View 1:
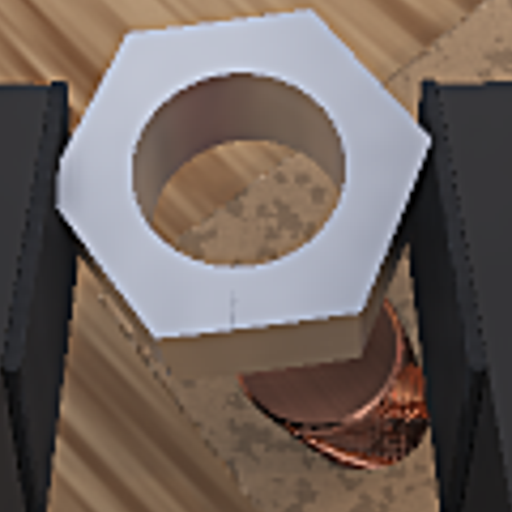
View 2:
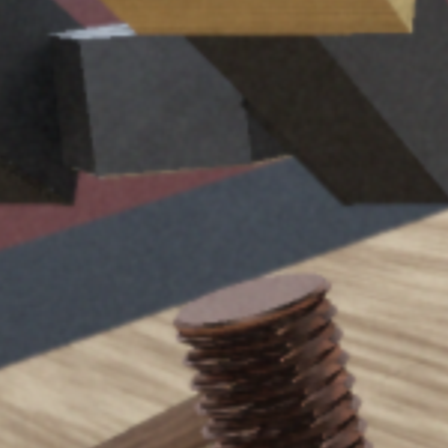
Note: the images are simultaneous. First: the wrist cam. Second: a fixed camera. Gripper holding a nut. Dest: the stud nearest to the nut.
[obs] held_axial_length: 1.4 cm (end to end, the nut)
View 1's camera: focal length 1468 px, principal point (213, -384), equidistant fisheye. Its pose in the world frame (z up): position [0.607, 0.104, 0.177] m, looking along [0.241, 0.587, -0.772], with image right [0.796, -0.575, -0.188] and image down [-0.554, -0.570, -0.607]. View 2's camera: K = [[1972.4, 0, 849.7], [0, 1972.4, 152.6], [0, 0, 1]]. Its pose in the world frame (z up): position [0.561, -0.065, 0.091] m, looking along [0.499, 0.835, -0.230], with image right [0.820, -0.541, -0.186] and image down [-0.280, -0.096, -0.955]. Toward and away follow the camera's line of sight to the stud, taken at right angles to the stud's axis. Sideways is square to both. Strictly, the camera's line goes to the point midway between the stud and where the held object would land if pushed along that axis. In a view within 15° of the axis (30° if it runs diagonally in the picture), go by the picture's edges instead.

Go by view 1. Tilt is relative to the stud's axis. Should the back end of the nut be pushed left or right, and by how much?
Left, 6°

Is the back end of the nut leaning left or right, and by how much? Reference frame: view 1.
Right, 6°

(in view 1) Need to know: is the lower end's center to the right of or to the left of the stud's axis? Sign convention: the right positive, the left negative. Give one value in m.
-0.004

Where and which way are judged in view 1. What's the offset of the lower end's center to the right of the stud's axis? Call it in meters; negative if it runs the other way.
-0.004

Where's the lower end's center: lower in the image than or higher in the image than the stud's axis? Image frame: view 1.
Higher

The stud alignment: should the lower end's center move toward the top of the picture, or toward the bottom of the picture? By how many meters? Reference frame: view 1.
Down, 0.008 m

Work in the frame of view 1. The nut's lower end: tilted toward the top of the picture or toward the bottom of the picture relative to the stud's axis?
Down

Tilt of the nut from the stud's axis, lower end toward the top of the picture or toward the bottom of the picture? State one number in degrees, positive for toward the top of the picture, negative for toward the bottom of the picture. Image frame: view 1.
-6

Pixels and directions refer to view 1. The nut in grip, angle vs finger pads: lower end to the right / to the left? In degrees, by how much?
Right, 4°

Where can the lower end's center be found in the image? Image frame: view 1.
(248, 227)

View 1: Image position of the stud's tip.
(316, 347)

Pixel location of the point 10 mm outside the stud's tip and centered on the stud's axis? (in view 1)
(301, 328)

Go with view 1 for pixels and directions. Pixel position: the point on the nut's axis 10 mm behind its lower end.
(241, 184)

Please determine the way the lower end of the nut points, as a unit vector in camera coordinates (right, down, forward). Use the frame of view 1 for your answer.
[0.08, 0.69, 0.72]

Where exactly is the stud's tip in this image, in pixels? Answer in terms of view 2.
(250, 297)

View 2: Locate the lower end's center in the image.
(208, 154)

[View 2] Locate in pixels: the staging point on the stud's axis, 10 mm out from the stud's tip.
(224, 202)

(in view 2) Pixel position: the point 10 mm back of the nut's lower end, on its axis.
(197, 58)

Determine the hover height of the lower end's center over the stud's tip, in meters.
0.014 m

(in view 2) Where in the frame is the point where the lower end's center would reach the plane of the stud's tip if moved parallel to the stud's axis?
(242, 278)

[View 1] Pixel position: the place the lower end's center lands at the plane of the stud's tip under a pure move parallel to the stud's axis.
(273, 262)
